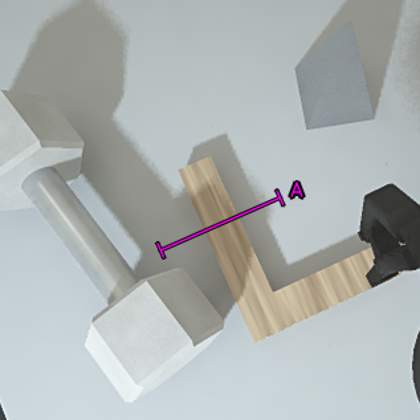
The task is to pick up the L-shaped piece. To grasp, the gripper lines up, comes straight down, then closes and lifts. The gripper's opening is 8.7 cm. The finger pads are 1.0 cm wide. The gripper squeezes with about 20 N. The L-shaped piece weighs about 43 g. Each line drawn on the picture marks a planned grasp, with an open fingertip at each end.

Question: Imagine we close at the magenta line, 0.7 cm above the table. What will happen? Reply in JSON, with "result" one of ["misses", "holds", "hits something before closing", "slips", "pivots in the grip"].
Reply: {"result": "holds"}
